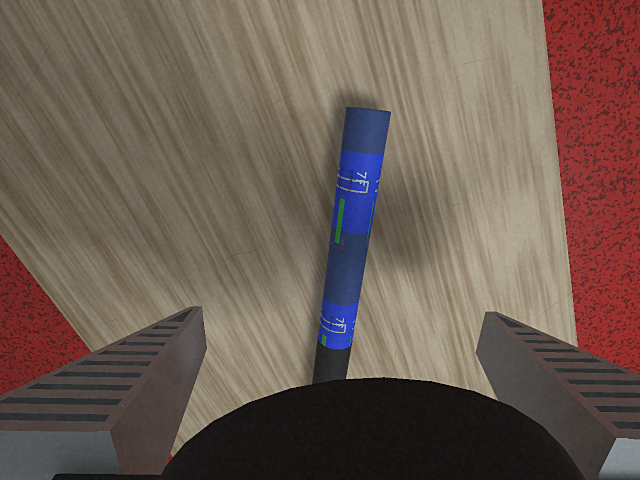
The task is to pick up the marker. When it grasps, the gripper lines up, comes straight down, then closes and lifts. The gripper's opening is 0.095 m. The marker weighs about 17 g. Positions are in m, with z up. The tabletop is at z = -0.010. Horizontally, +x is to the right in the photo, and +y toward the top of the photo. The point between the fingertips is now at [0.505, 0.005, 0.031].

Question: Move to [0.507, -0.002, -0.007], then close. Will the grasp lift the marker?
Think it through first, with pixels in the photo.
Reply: Open fingertips: [235, 287] and [446, 290]
Their height above the table: 0.003 m
Way in: clear.
The fingers overlap it by 0.013 m from their tips.
Width at the pads: 0.017 m
Once gripped, the pads press on it head-on.
Weight: about 17 g
Center of mass: [343, 282], 0.006 m horizontally from the middle of where it's gripped
The pads can hold that.
Answer: Yes

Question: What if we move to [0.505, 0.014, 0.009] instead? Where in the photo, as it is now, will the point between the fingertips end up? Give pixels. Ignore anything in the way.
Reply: [339, 275]
